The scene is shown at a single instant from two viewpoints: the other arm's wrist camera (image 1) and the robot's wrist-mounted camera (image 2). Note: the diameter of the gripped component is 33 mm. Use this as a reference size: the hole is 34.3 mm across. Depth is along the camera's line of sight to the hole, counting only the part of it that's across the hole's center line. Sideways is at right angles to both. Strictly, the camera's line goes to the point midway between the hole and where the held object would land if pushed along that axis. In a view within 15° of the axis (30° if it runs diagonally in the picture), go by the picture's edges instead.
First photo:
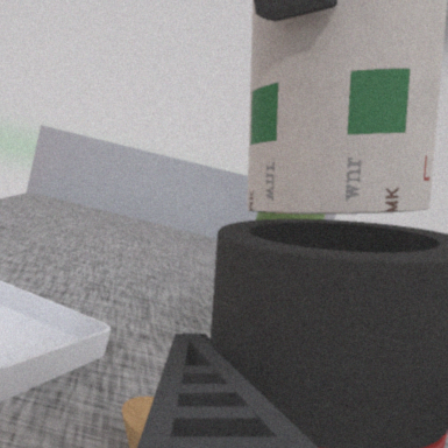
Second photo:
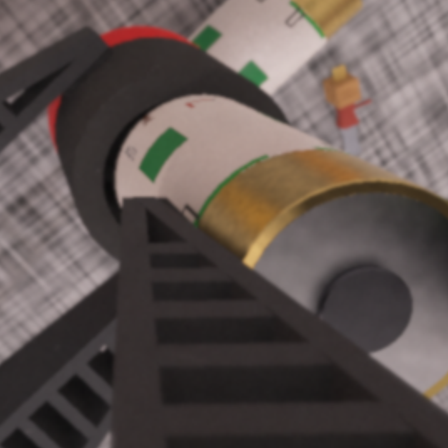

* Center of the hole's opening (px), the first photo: (338, 235)
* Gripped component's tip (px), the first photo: (332, 210)
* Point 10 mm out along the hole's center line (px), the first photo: (344, 184)
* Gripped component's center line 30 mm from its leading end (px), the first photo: (340, 53)
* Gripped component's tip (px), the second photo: (196, 175)
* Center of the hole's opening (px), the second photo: (184, 176)
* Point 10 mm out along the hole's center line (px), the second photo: (198, 194)
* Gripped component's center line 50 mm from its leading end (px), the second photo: (317, 272)
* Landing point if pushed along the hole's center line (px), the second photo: (190, 167)
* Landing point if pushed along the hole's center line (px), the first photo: (329, 233)

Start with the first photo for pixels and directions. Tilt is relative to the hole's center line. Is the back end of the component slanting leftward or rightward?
It slants leftward.

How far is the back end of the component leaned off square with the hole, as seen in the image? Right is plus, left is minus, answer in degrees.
-3.6°

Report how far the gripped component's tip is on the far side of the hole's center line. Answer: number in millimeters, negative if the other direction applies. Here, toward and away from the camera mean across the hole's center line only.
2

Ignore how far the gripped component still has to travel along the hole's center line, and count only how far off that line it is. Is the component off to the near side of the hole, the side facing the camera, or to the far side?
far

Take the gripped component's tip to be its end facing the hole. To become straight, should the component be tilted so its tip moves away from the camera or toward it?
It should be tilted so its tip moves away from the camera.

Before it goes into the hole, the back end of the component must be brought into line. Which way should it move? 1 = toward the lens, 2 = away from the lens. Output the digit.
1

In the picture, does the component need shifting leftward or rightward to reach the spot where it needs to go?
It needs shifting rightward.

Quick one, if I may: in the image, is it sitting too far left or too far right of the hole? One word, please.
left

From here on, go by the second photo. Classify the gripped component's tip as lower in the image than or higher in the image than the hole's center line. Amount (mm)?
Higher, 2 mm

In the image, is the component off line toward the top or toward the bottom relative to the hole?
Toward the top

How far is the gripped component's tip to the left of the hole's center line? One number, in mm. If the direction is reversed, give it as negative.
-1
